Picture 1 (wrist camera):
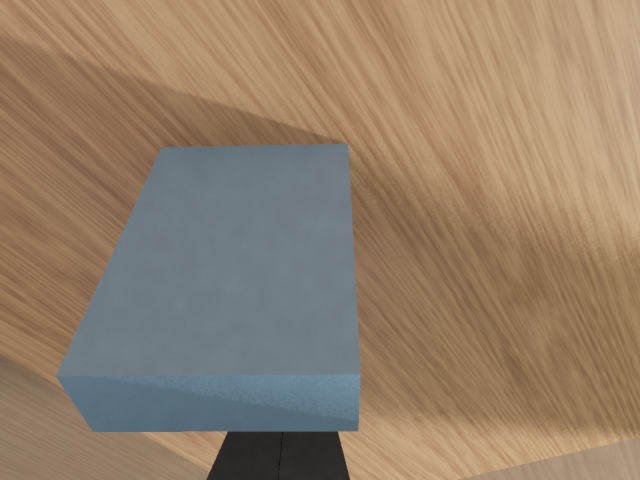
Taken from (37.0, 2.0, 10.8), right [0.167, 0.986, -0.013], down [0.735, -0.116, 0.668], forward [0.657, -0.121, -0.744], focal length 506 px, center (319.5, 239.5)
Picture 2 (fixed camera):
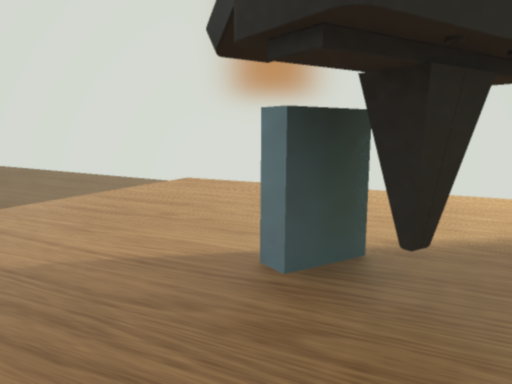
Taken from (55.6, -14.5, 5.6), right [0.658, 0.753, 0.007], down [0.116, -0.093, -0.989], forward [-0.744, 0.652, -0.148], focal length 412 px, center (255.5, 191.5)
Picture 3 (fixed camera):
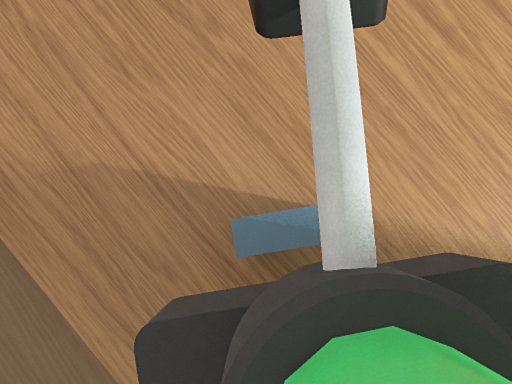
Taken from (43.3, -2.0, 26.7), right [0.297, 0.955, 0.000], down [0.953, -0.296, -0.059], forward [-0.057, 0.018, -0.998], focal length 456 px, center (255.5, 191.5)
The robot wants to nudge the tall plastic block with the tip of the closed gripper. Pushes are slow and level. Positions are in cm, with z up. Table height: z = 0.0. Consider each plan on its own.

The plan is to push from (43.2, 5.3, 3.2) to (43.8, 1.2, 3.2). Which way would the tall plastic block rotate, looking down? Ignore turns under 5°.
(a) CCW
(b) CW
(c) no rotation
c

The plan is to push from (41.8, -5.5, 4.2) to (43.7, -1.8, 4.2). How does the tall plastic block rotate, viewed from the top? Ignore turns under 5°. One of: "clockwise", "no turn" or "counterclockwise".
no turn

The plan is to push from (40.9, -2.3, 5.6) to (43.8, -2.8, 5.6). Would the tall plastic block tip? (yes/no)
yes
